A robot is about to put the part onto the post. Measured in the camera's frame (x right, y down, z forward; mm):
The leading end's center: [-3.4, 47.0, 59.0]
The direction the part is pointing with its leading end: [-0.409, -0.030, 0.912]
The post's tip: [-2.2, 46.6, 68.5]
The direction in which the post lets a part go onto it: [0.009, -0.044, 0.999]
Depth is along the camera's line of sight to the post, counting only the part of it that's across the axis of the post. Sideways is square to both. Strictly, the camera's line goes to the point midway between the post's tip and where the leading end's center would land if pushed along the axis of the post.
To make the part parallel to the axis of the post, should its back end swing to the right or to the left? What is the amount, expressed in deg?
25 degrees left
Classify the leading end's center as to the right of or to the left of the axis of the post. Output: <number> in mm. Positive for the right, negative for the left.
-1.2
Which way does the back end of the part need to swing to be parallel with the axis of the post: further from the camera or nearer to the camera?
further
